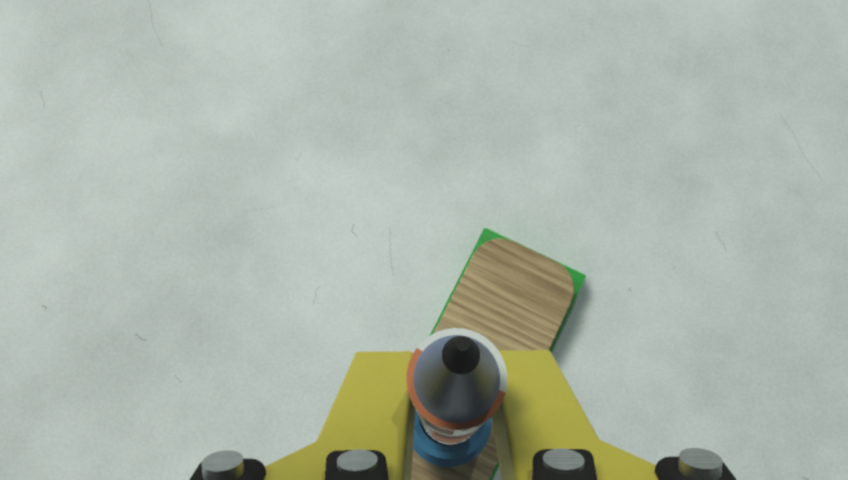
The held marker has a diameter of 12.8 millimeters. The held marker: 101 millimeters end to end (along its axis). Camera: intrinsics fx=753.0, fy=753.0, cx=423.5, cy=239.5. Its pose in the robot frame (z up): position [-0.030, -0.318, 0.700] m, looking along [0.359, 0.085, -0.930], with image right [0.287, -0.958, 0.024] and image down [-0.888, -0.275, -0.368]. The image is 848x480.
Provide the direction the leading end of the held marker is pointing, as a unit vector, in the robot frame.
[0.10, -0.02, -1.00]
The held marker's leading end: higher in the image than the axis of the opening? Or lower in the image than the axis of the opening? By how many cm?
0.0 cm
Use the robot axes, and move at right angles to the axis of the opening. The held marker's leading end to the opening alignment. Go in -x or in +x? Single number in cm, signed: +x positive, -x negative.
0.0
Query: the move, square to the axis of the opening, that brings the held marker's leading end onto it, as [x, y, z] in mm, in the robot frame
[0.1, 0.3, 0.0]
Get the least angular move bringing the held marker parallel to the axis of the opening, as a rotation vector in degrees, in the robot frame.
[0, 0, 0]
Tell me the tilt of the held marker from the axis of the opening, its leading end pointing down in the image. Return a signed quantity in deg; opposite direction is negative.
0
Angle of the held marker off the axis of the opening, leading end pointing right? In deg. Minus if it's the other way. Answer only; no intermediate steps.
0
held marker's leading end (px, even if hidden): (450, 414)
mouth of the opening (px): (448, 414)
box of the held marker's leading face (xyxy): [425, 389, 474, 439]
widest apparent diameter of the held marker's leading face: 50 px
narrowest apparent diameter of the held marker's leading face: 49 px
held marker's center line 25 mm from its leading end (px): (451, 405)
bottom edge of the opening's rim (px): (449, 445)
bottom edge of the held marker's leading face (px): (450, 439)
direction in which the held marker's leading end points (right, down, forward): [0.02, 0.29, 0.96]
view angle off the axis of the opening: 3°
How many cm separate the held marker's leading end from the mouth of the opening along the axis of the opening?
Unclear when looking along the axis: about 0 to 0.7 cm. A side view would settle it.
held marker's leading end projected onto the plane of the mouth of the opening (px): (450, 415)
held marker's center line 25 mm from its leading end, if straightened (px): (451, 406)
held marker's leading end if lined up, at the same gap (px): (449, 413)
